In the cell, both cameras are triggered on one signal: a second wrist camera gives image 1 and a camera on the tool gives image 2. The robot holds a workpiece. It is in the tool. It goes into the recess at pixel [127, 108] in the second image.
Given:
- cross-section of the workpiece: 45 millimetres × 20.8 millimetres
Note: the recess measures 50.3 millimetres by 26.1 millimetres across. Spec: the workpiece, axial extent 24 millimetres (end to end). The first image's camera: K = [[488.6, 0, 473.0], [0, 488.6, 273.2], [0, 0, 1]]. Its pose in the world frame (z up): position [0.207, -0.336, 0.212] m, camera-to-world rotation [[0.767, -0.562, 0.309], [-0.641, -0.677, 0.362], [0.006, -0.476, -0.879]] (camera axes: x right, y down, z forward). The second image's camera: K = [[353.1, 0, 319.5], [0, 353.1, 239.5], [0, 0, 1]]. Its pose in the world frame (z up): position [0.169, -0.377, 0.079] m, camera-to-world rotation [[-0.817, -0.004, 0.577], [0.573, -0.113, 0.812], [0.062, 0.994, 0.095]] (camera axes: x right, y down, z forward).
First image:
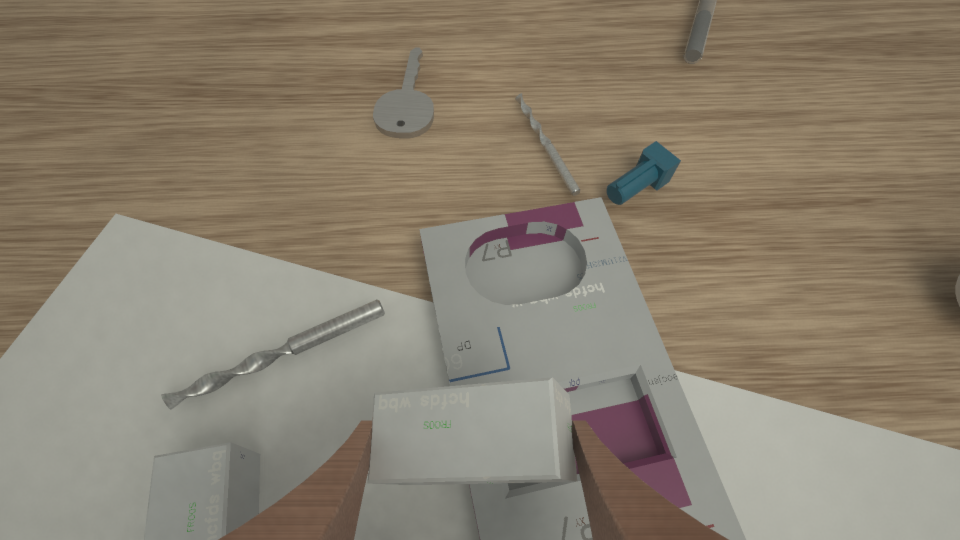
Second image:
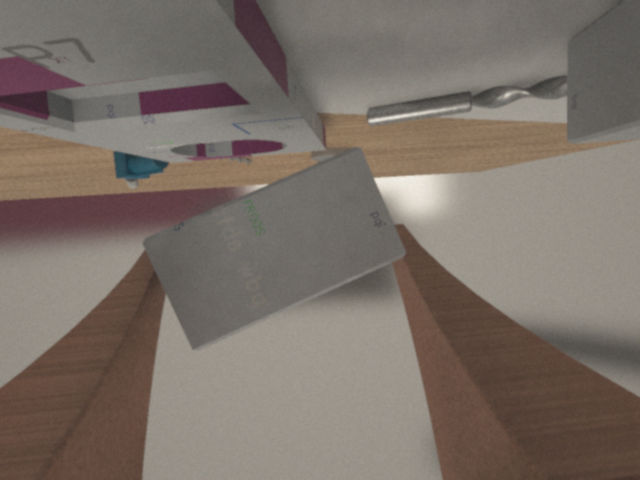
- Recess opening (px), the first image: (577, 427)
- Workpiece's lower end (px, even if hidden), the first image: (489, 441)
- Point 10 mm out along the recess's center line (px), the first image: (583, 420)
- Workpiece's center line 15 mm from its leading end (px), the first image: (469, 435)
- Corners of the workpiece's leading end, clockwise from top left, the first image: (416, 409), (567, 398), (574, 478), (414, 482)
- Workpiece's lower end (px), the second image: (257, 196)
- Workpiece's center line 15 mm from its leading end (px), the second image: (285, 258)
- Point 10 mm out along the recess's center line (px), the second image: (132, 152)
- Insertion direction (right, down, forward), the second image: [-0.06, -0.99, -0.09]
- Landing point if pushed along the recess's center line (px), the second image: (249, 92)
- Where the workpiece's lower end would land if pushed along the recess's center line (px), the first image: (486, 453)
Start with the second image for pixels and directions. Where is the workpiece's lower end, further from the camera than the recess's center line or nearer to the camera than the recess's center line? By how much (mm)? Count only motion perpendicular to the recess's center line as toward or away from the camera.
15 mm nearer
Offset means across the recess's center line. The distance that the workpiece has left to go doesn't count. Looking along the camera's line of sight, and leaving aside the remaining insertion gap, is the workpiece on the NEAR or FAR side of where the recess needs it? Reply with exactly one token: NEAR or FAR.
NEAR
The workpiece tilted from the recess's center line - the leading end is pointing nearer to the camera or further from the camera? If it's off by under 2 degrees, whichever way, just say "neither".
Further
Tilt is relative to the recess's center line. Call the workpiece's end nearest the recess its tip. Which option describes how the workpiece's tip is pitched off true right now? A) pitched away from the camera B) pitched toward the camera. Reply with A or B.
A
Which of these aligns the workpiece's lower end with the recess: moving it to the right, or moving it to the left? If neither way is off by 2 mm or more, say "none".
Left
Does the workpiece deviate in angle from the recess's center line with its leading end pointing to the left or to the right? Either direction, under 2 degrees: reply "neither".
Left
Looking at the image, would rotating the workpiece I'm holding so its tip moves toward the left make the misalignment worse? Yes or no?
Yes
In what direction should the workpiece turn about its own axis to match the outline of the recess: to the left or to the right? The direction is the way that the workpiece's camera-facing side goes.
Left
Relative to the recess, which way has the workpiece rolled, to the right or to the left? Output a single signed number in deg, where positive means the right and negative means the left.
12
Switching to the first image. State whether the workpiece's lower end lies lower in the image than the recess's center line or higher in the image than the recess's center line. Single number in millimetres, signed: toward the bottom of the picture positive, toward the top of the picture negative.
8
